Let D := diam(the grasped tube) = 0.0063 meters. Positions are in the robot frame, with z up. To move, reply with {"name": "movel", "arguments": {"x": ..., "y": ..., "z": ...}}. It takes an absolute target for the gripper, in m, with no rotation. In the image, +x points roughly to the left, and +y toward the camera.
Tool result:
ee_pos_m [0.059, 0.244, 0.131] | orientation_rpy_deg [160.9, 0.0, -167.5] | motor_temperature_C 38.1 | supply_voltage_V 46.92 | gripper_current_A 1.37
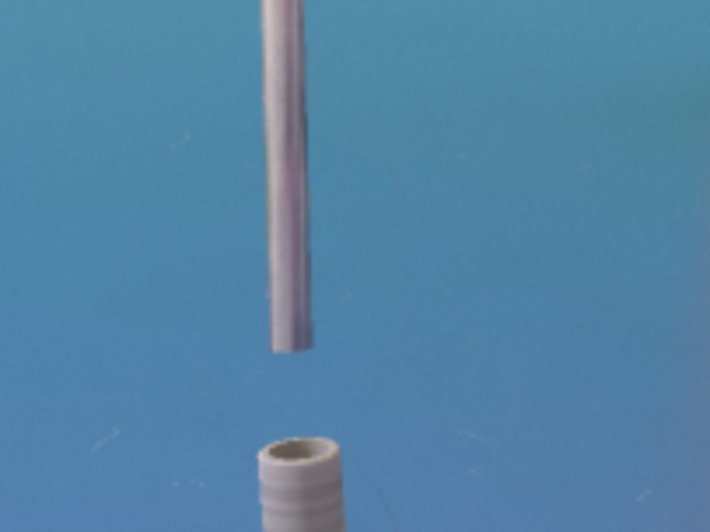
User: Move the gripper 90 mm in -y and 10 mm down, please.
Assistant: {"name": "movel", "arguments": {"x": 0.059, "y": 0.154, "z": 0.121}}
